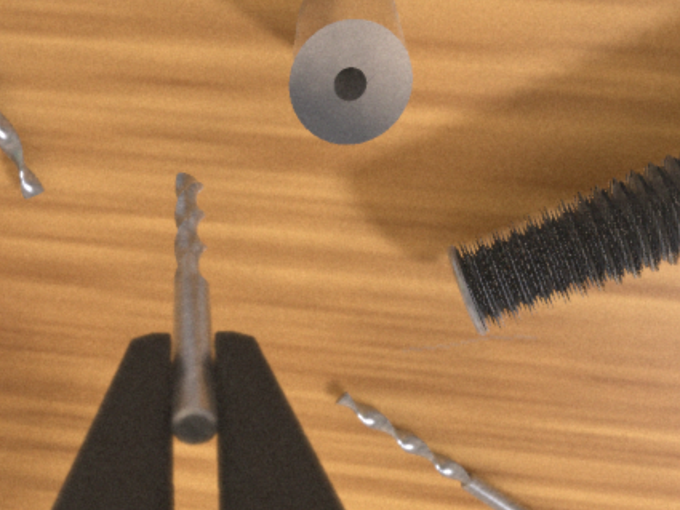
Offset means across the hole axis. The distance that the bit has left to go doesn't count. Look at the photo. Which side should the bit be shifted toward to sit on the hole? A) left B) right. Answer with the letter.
B
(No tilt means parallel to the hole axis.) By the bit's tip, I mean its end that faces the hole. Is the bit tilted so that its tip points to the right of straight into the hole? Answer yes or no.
no
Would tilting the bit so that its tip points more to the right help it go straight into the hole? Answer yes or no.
yes
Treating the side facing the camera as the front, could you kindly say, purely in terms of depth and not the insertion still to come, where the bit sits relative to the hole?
Behind it
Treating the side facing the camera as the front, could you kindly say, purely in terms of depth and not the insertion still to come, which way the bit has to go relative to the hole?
Toward the front
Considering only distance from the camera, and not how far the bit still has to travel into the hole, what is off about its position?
It is too far from the camera
